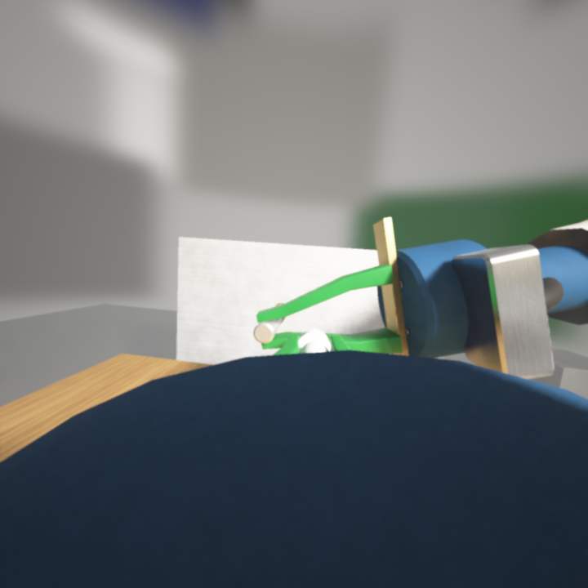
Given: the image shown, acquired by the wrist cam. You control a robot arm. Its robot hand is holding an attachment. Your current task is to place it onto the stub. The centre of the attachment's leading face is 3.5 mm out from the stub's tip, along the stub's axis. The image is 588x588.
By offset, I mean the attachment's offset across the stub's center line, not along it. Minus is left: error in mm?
33.5 mm

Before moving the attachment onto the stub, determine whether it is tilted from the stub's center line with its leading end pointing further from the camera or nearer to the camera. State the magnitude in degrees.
further, 5°

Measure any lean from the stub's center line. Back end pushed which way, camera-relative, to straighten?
Away from the camera.

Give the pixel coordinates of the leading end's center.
[313, 344]

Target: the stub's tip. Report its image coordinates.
[263, 333]

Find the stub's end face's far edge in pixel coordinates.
[260, 341]

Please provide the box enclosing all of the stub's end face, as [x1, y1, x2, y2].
[254, 325, 271, 341]

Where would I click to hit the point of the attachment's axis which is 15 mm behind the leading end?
[313, 349]

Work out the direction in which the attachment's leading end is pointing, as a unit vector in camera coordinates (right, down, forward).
[0.06, 0.00, 1.00]

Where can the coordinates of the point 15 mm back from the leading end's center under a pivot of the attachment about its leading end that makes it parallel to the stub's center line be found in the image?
[313, 352]
